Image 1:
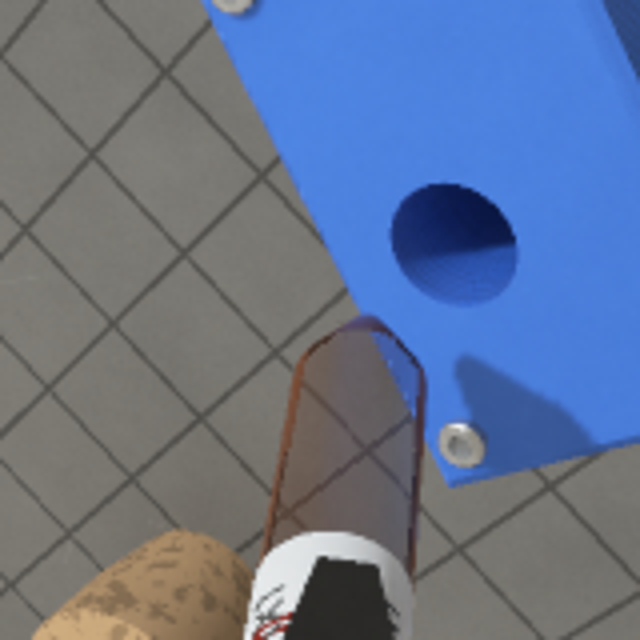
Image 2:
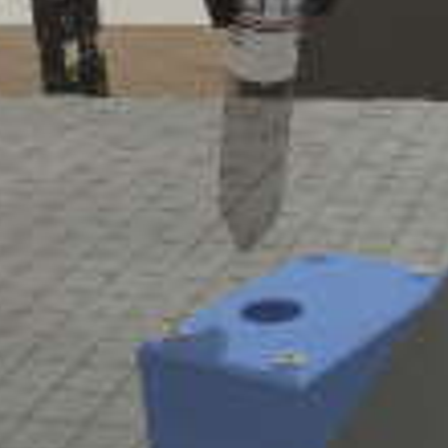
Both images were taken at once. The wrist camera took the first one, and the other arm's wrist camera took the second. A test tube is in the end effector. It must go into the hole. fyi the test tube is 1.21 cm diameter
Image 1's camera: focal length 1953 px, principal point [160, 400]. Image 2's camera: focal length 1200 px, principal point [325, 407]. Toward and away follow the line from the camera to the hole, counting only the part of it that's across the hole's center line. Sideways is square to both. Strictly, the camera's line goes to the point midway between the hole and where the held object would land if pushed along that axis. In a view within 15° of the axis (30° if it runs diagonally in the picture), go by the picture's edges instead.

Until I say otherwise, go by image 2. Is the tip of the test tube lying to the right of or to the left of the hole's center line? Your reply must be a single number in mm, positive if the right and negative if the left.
-4.2

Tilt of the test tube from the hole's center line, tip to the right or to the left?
Left

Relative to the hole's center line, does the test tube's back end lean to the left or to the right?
Right

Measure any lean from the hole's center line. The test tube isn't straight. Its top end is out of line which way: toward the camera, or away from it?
toward

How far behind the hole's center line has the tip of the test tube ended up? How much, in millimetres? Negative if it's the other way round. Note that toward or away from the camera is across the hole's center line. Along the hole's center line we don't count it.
1.6
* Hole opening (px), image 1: [453, 246]
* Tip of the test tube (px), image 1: [367, 327]
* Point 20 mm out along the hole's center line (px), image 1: [368, 336]
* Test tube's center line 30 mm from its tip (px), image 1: [343, 511]
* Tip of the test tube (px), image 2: [246, 248]
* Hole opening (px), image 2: [271, 311]
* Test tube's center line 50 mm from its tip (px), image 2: [264, 18]
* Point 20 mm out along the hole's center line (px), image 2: [265, 216]
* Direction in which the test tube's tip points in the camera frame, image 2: [-0.11, 0.70, 0.71]
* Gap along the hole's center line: 13.2 mm
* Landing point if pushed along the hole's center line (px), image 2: [250, 309]
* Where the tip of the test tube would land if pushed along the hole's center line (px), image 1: [421, 269]
